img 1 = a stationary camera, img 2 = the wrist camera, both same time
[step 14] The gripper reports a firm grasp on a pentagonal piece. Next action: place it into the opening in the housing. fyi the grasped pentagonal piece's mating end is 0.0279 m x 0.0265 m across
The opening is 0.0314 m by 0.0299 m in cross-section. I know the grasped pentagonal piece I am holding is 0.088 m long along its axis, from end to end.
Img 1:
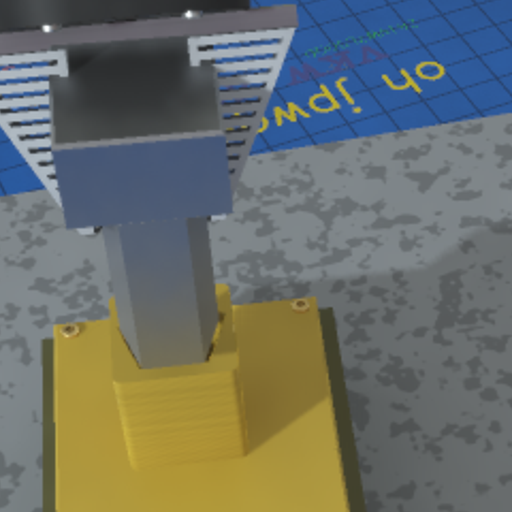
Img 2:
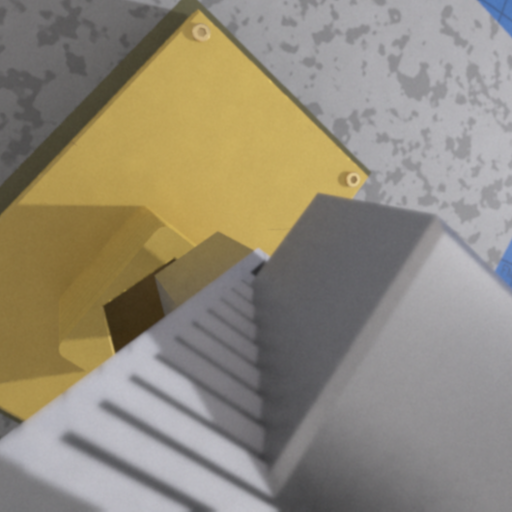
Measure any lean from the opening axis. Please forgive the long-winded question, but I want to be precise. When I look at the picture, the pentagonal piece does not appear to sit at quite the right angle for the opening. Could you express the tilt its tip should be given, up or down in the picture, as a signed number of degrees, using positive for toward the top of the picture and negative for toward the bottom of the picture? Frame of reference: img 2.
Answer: +2.0°
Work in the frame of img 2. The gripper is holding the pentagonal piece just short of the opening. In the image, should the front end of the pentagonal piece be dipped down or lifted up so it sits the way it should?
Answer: up
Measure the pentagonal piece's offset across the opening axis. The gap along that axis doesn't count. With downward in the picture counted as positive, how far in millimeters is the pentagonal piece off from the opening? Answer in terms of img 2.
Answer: -10.0 mm
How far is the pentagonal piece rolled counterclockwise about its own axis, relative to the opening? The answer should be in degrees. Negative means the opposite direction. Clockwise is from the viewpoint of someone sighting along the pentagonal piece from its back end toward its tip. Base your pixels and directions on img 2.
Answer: 0.6
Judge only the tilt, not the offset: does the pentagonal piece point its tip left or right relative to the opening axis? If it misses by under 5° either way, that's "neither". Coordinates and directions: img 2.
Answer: neither
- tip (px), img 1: (170, 335)
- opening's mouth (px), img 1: (172, 332)
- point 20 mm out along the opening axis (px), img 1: (163, 281)
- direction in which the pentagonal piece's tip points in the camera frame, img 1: [-0.03, 0.65, 0.76]
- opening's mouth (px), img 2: (168, 324)
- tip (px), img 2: (213, 292)
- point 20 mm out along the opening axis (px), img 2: (184, 355)
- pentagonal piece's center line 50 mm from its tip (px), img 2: (298, 372)
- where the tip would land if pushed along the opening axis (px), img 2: (202, 280)
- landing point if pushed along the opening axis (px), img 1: (175, 363)
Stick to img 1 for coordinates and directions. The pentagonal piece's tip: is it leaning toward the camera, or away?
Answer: away
